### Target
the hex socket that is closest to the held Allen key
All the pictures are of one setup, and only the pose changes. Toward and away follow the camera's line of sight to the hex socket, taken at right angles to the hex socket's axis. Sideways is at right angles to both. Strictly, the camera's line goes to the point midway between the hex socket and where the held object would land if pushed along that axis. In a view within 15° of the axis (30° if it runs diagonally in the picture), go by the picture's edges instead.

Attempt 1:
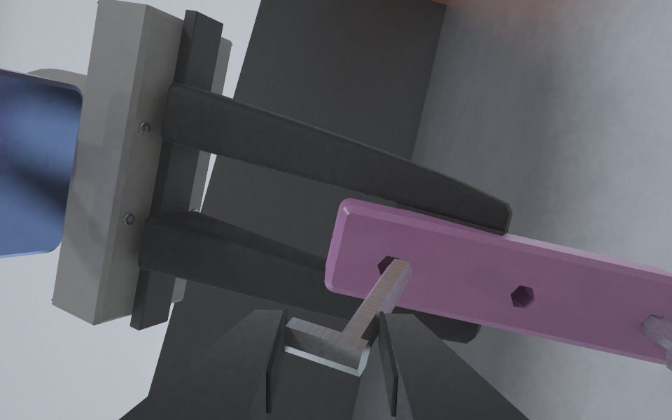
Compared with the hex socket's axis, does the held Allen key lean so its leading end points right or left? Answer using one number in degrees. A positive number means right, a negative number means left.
26

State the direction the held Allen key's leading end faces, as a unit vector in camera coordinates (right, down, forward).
[0.39, -0.34, 0.86]

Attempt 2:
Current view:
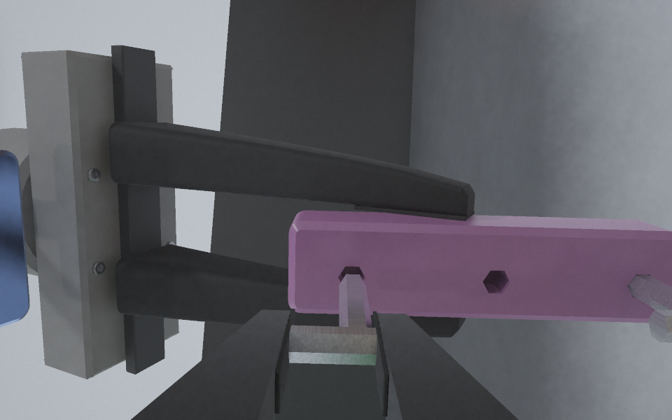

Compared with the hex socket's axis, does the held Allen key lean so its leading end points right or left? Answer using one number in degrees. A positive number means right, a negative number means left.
0

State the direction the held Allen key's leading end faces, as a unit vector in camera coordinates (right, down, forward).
[0.01, -0.17, 0.98]

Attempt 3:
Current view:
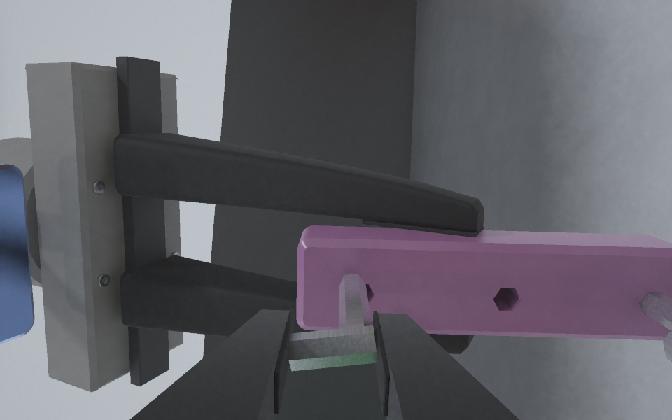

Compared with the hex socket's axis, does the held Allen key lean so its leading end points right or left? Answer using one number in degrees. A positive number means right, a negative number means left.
0

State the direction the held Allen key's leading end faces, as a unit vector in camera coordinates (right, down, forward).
[0.01, -0.17, 0.98]
